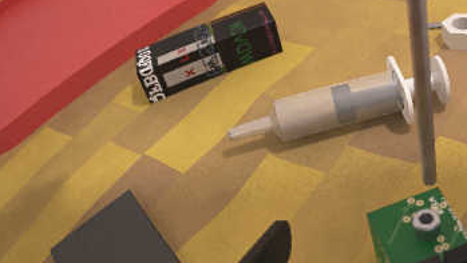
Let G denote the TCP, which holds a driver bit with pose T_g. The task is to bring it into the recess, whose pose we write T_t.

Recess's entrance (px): (426,218)
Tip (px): (429,181)
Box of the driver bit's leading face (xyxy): [422, 176, 436, 186]
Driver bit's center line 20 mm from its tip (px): (424,107)
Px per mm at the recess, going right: 4.3
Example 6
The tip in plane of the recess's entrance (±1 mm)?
No
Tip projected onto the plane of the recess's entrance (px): (433,227)
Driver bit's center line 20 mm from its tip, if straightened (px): (424,107)
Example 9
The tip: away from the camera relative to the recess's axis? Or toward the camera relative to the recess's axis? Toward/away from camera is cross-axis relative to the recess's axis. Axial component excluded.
Toward
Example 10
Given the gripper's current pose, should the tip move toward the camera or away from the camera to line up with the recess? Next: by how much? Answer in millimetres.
2.8 mm away
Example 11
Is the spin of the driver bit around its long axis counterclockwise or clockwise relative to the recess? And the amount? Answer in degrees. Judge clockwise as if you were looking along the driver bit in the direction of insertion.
Hard to tell from this view: probably between 14.0° clockwise and 16.0° counterclockwise. I'd look again from closer, or from another side.
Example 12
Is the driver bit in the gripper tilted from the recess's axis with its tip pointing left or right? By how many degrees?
0.0°
